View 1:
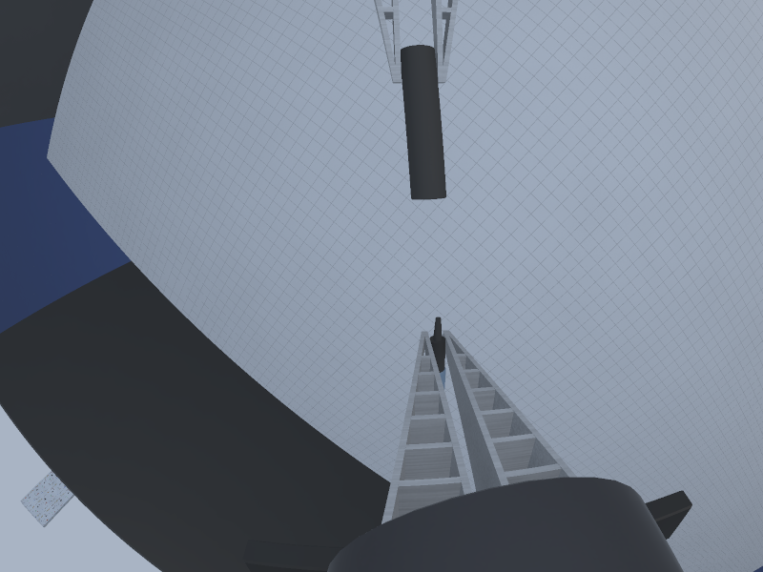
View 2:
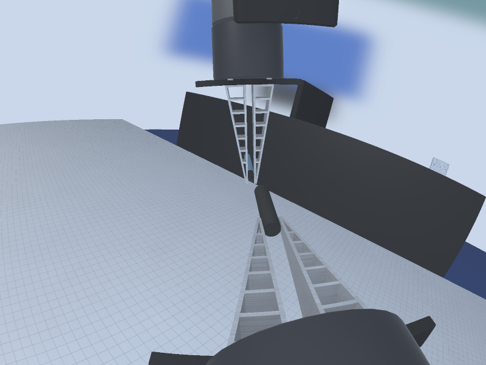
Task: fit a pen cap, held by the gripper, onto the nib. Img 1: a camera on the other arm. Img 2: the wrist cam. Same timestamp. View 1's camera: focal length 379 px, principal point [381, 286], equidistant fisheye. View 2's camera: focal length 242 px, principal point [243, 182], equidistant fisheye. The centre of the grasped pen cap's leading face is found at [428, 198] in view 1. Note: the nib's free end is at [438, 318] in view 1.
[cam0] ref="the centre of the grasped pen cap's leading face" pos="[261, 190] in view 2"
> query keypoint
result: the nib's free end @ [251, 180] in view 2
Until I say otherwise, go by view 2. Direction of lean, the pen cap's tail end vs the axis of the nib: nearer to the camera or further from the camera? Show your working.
If it were straight, the pen cap would be seen about 22° from end-on
It's seen about 30° from end-on
Its tail end leans 30 - 22 = 8° further from the camera, so its leading end points nearer to the camera
So: further
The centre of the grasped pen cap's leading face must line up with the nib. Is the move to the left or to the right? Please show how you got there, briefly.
Leading end at [261, 190], nib at [251, 180]
Gap along the axis ≈ 49.5 mm
Pushed straight on, it lands at [256, 172]
Its miss has a component of 6.4 px to the right
Scale that way ≈ 0.99 px/mm
Offset = 6.4 / 0.99 = 6.5 mm
So: left
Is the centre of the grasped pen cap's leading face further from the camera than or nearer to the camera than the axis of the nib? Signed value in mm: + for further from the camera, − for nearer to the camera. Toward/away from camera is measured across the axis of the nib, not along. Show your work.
View 2: leading end at [261, 190], nib at [251, 180]
View 1: leading end at [428, 198], nib at [438, 318]
Let g be the gap along the axis, d the offset away from view 2's camera, and s the offset to the right in view 2
s ≈ 6.5 mm
In view 2 it looks 10.0 mm out along the axis: 0.33 g + 0.94 d - 0.04 s = 10.0
In view 1 it looks 39.2 mm out along the axis: 0.87 g + 0.46 d - 0.16 s = 39.2
Solving: g = 49.7 mm, d = -6.5 mm
So: -6.5
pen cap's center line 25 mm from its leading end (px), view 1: [423, 123]
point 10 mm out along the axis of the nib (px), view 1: [438, 295]
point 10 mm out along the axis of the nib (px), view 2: [252, 183]
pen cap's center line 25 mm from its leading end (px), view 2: [266, 207]
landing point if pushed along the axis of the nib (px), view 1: [427, 328]
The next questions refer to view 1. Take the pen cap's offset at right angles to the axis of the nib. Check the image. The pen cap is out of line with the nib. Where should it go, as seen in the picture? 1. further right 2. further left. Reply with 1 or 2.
1
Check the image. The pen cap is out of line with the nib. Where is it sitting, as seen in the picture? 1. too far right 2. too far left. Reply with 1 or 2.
2
